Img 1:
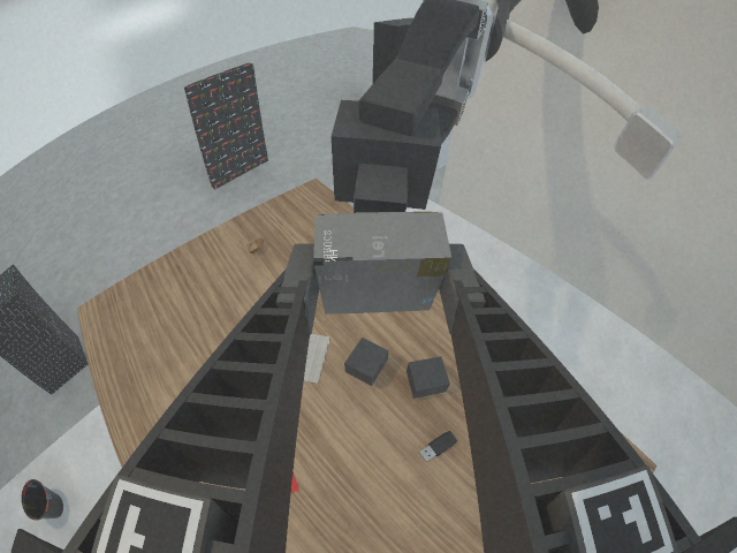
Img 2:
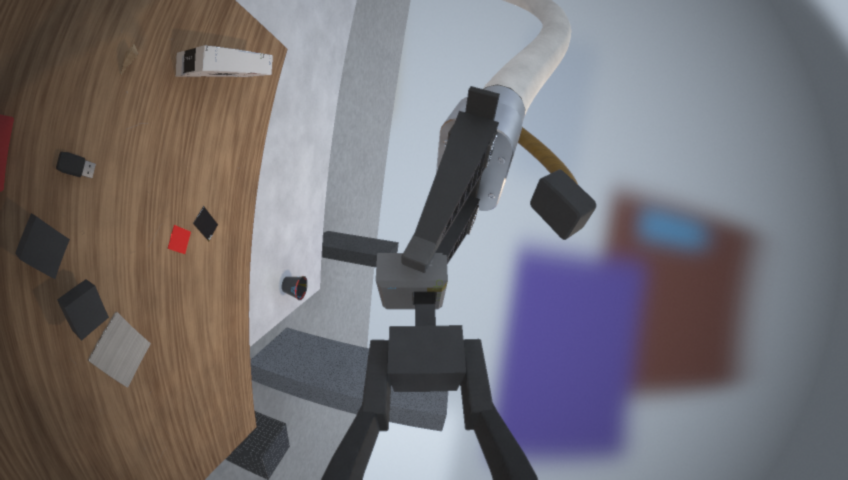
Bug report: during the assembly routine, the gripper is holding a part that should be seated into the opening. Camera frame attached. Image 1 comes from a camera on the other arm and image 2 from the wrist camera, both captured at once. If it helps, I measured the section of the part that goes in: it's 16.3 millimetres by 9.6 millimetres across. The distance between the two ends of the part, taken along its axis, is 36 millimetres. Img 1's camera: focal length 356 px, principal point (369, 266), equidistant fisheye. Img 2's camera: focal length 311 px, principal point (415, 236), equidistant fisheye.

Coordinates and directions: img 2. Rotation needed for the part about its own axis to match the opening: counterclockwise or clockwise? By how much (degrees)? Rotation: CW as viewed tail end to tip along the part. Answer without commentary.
1 degree clockwise
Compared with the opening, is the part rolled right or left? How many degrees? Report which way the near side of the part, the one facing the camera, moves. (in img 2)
1 degree left
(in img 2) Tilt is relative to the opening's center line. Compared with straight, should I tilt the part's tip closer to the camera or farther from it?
Closer to the camera.
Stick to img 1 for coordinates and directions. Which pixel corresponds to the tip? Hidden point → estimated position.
(379, 210)
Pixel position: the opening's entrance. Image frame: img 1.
(380, 229)
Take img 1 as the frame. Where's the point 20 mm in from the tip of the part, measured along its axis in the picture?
(383, 166)
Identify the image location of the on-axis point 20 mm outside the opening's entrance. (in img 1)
(376, 181)
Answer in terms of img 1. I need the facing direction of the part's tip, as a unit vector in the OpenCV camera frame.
[-0.09, 0.86, -0.50]
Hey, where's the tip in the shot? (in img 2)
(424, 311)
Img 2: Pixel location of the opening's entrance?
(424, 298)
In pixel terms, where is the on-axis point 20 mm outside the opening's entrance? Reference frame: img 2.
(424, 337)
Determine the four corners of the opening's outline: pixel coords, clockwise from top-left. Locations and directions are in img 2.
(413, 292), (436, 291), (434, 304), (413, 305)
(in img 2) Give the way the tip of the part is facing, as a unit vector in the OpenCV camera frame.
[0.00, -0.75, 0.66]
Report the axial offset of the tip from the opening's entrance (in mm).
7
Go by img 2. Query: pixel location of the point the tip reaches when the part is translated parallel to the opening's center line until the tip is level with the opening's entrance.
(424, 298)
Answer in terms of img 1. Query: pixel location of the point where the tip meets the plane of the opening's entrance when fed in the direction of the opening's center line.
(381, 228)
